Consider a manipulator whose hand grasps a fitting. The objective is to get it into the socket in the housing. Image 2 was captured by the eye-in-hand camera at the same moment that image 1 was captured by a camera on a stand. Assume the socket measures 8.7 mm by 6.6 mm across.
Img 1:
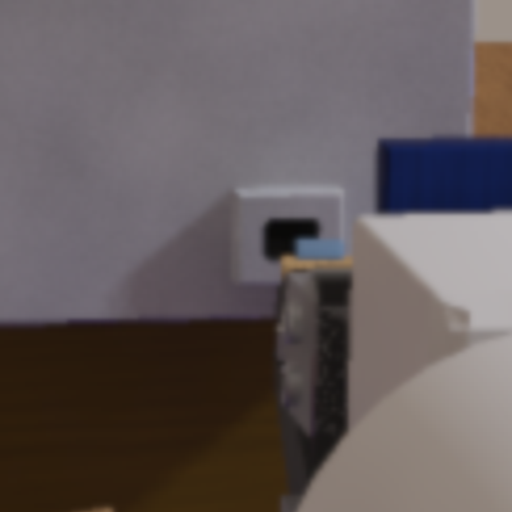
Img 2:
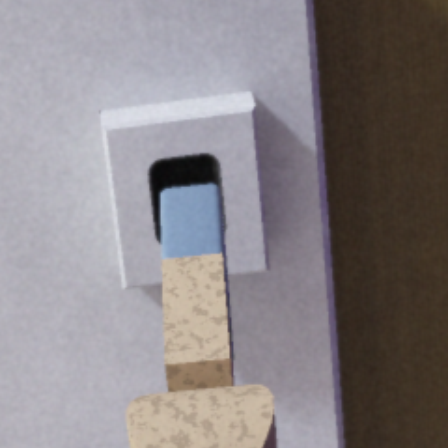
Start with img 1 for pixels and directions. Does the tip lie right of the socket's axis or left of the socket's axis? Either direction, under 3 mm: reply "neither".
neither
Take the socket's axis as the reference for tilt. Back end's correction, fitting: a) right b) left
a
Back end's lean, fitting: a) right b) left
b
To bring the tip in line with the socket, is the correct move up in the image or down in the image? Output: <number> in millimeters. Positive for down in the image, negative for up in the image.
-0.1
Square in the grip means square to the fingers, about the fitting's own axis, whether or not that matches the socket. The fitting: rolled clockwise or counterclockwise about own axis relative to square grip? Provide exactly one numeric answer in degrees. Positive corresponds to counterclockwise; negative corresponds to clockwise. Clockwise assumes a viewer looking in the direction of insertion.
0
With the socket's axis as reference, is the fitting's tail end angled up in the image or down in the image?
Up
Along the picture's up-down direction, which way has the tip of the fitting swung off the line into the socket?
Downward
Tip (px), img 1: [319, 255]
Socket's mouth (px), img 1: [291, 239]
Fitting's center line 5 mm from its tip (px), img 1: [319, 261]
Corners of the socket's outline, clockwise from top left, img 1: [264, 220], [318, 218], [317, 258], [264, 260]
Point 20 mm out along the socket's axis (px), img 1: [317, 267]
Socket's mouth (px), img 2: [187, 201]
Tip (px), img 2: [193, 220]
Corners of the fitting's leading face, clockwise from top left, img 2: [159, 187], [219, 181], [226, 252], [167, 257]
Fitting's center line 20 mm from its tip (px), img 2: [199, 347]
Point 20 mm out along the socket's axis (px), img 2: [199, 275]
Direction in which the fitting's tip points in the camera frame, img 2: [0.01, -0.67, 0.74]
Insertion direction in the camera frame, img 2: [-0.02, -0.50, 0.87]
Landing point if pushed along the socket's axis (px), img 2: [186, 180]
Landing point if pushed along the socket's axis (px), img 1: [304, 239]
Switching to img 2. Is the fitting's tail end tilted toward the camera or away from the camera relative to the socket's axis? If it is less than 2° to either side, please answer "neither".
Away
